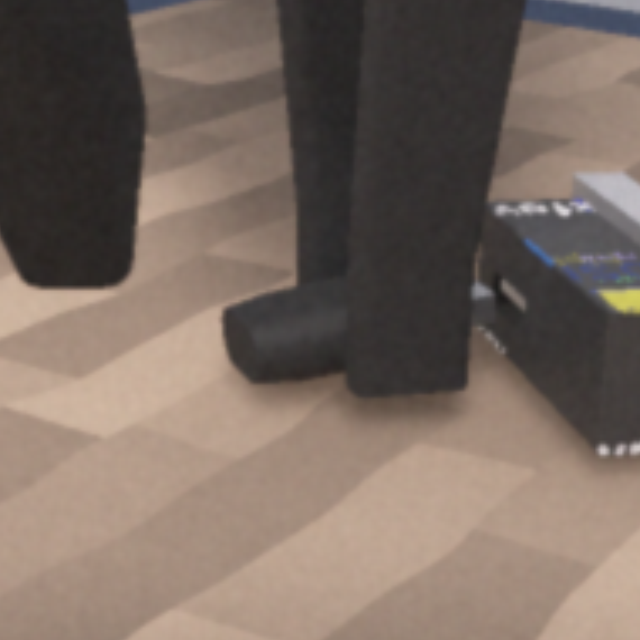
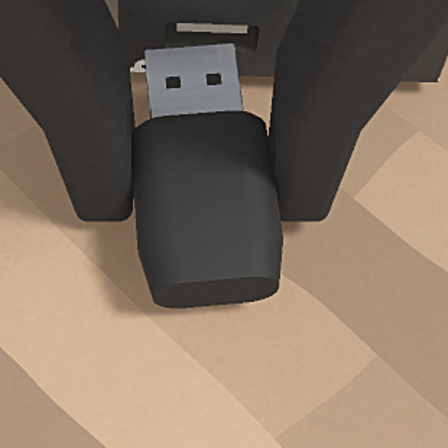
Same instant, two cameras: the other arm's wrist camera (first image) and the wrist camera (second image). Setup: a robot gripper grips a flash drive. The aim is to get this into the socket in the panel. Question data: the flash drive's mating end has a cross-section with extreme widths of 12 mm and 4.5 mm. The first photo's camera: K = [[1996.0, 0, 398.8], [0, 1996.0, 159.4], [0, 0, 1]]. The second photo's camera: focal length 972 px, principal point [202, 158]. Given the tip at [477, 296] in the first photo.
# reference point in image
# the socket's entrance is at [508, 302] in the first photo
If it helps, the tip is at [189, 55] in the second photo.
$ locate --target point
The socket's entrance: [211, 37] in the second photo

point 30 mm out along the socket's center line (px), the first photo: [293, 313]
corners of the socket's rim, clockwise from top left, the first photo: [493, 269], [525, 299], [522, 336], [491, 304]
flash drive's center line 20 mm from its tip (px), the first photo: [340, 324]
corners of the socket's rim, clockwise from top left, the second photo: [165, 22], [260, 25], [256, 52], [164, 48]
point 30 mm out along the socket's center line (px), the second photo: [213, 222]
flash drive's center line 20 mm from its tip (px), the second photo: [204, 186]
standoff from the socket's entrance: 3.4 mm
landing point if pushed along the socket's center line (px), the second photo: [189, 36]
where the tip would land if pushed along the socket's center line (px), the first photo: [500, 295]
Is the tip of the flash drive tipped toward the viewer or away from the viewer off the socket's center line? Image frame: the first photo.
away
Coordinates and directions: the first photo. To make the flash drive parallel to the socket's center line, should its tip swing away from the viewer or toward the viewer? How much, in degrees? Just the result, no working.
3 degrees toward
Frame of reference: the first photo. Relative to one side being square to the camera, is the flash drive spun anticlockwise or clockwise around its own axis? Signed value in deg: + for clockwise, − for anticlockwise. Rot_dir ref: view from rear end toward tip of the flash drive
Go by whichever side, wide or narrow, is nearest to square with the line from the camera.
20
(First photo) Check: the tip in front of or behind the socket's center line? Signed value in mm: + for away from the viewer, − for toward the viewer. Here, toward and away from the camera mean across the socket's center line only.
2.8
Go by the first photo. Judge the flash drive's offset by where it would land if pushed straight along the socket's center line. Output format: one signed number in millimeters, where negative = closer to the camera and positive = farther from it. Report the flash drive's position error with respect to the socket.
2.8
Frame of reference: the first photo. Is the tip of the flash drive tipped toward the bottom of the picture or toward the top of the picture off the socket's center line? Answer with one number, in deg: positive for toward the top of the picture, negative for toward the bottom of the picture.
8
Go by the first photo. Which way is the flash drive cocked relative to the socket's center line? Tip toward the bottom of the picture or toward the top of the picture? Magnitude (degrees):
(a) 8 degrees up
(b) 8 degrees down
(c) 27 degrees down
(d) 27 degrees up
a
